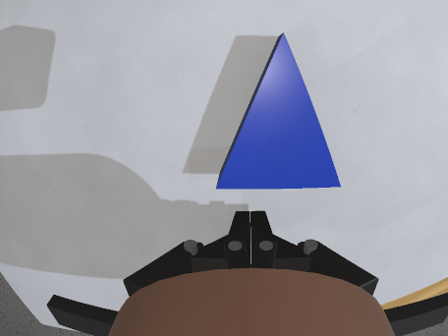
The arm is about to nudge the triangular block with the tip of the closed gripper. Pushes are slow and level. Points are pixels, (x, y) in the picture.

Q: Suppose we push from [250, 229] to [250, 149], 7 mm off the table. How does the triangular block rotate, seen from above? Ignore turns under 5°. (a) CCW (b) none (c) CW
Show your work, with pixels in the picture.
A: In the picture, it goes mostly up.
The center of mass is at [279, 134].
The push's line passes left of the center of mass.
Pushing up, left of the center of mass, turns it clockwise.
Answer: c
